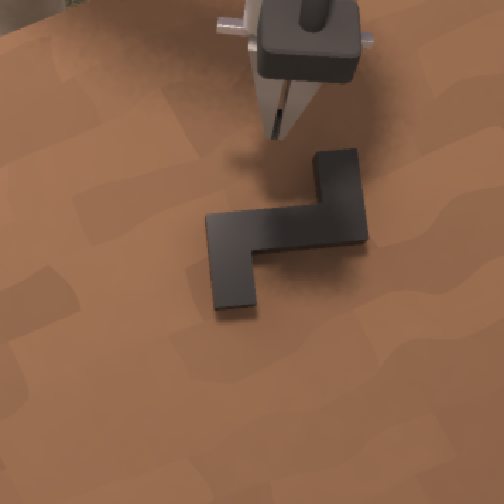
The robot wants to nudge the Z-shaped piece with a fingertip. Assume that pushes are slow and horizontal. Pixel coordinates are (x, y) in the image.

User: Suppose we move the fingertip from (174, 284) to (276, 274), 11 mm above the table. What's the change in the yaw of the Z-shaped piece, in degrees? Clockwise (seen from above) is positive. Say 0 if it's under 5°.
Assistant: -17
